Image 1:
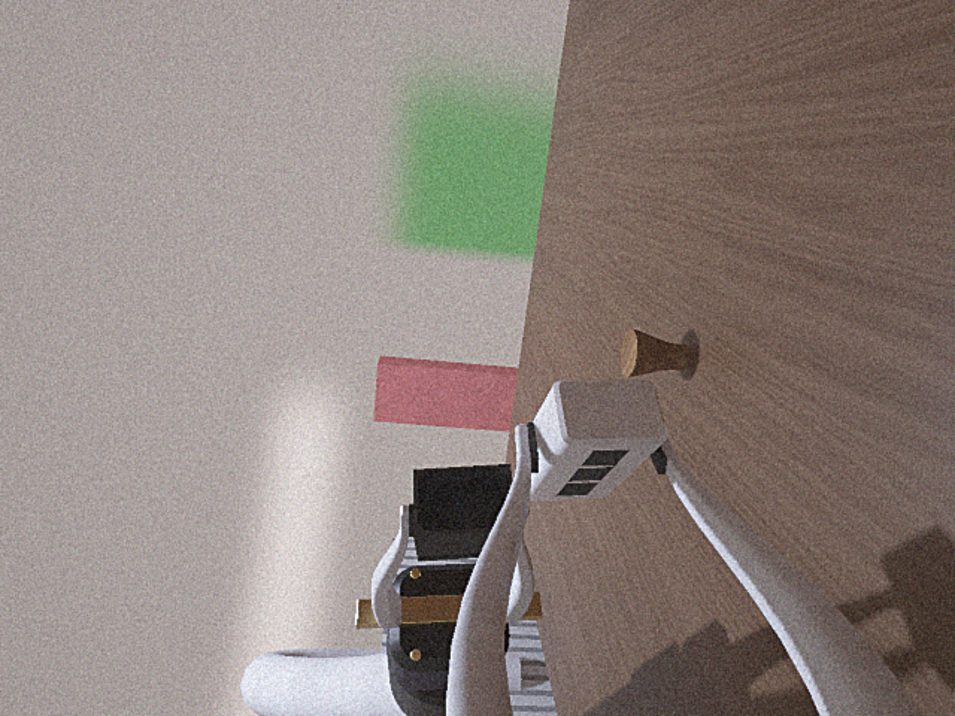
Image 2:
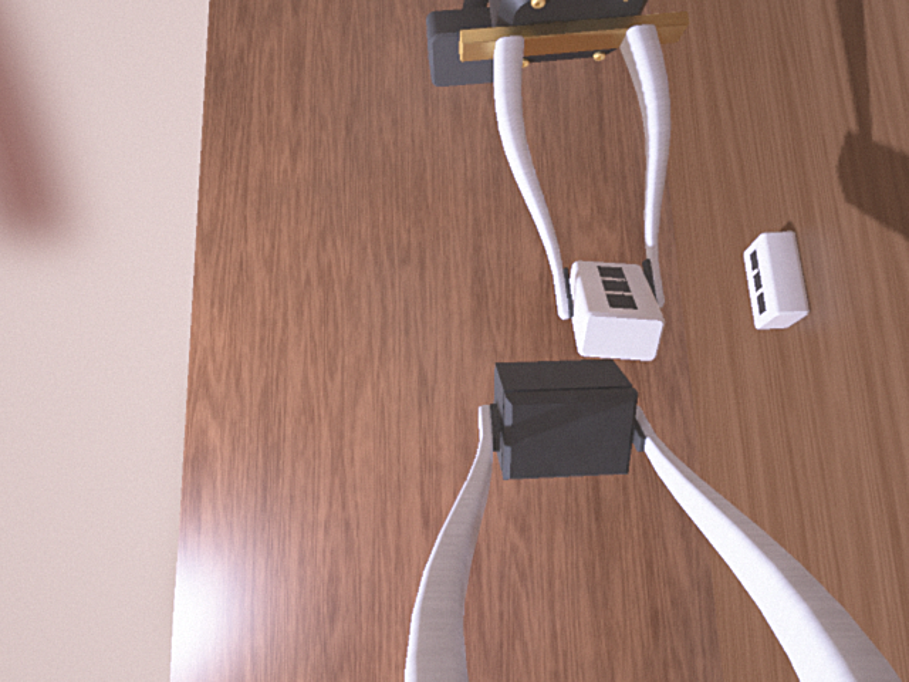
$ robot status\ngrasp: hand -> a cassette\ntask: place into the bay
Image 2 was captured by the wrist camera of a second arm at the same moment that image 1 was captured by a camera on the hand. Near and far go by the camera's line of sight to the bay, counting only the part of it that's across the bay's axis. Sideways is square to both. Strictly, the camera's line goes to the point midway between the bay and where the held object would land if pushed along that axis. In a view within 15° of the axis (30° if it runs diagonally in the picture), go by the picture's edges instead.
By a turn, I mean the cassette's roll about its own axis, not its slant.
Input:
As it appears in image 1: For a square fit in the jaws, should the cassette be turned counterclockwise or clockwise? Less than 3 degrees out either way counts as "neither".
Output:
clockwise
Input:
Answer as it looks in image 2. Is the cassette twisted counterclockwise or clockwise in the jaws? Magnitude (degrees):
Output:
6.4 degrees clockwise
